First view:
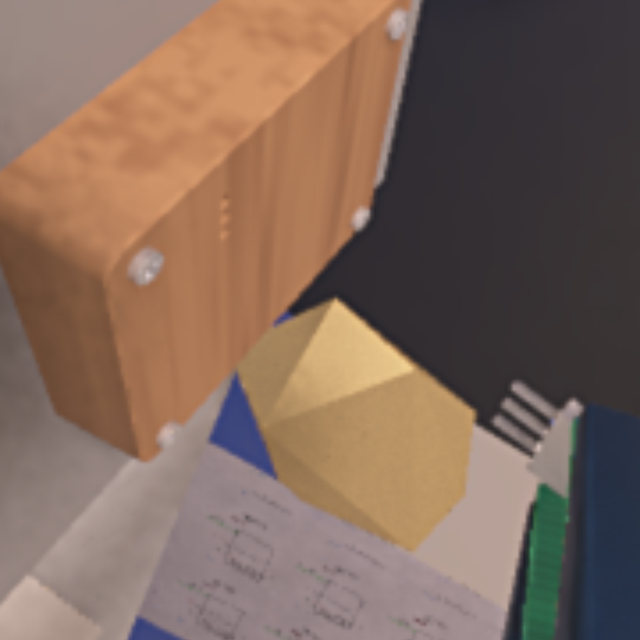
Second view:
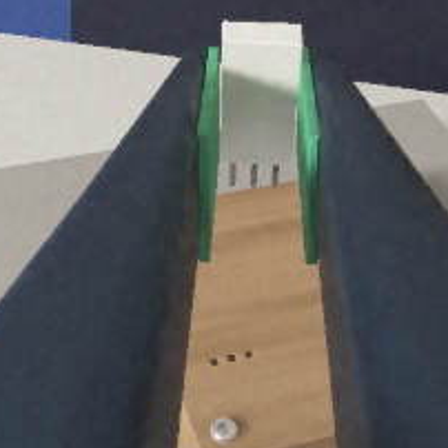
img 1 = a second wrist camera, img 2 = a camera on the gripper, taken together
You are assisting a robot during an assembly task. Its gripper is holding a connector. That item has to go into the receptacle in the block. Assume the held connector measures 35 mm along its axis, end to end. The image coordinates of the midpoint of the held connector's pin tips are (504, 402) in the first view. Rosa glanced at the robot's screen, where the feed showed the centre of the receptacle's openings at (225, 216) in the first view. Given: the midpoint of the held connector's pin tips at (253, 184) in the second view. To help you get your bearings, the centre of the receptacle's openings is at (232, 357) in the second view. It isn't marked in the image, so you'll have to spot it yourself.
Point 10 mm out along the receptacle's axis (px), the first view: (291, 257)
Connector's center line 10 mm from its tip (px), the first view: (561, 444)
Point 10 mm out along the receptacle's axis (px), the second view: (235, 320)
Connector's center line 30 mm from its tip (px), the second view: (261, 54)
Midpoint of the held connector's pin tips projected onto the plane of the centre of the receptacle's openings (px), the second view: (236, 366)
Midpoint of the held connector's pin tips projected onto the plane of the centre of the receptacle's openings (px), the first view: (214, 227)
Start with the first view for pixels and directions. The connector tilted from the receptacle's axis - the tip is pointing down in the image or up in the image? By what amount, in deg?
Up, 5°
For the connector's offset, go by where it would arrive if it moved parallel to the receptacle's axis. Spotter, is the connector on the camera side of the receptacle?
Yes
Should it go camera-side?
No.
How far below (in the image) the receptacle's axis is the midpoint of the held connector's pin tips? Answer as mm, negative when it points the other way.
1.9
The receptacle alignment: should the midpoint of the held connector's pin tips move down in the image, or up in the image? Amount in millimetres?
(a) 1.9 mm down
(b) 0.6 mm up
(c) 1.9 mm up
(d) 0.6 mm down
c
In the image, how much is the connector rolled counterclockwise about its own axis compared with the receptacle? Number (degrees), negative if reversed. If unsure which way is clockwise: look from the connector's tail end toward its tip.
-21
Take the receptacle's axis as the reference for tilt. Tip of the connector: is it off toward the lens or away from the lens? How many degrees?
Away from the lens, 9°
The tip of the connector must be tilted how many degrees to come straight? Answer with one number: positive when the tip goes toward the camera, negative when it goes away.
+9°
